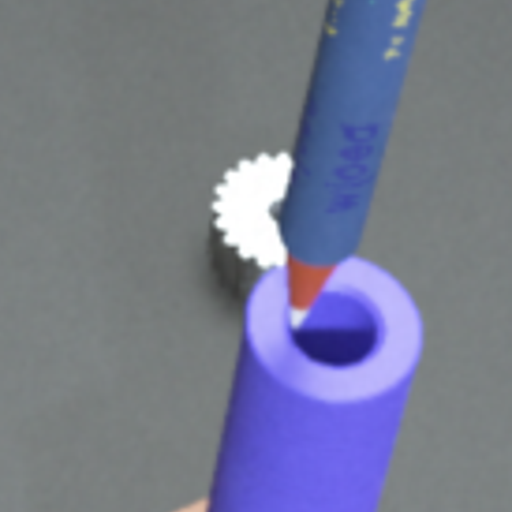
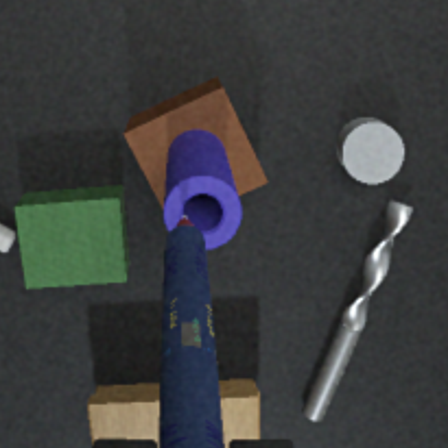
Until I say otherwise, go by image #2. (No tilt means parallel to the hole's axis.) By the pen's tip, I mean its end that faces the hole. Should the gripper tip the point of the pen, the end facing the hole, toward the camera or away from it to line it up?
Away from it
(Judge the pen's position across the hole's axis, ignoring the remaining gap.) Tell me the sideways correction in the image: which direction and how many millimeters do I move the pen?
Right, 5.4 mm
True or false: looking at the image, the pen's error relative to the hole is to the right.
False
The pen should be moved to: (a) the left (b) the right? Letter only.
b
